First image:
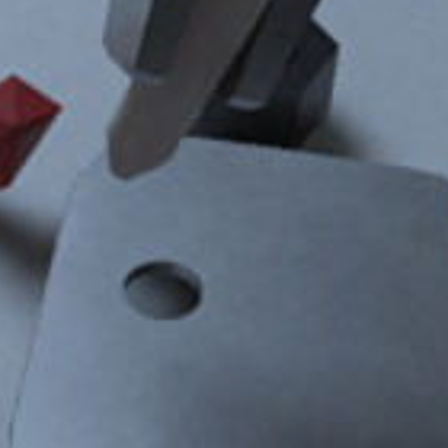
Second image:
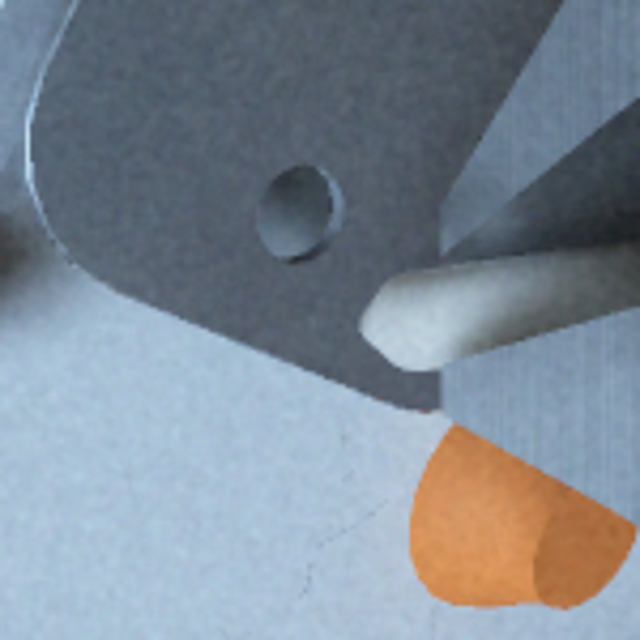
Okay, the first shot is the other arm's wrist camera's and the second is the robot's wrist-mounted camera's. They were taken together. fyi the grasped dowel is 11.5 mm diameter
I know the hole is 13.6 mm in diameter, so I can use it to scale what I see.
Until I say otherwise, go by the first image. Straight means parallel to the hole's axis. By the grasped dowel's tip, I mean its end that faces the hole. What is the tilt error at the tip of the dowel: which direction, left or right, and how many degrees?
Left, 22°

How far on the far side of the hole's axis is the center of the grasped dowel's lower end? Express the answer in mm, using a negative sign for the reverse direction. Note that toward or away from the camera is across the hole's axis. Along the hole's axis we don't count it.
+2.1

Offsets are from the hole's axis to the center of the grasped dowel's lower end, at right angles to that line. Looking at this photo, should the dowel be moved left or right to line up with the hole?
It should be moved right.

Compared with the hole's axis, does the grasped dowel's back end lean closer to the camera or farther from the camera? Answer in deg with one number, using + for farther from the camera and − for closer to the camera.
+4

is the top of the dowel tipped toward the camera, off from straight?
no
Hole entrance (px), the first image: [163, 290]
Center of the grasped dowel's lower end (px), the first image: [121, 170]
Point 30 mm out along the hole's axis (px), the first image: [174, 160]
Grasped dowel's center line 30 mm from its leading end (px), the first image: [203, 33]
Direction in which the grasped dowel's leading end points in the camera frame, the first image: [-0.41, 0.68, 0.61]
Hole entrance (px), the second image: [301, 215]
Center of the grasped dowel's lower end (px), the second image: [374, 325]
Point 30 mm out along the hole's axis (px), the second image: [438, 279]
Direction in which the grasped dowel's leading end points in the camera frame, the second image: [-0.72, 0.00, 0.69]
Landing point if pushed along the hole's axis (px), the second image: [267, 267]
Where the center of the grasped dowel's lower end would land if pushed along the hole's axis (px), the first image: [114, 277]
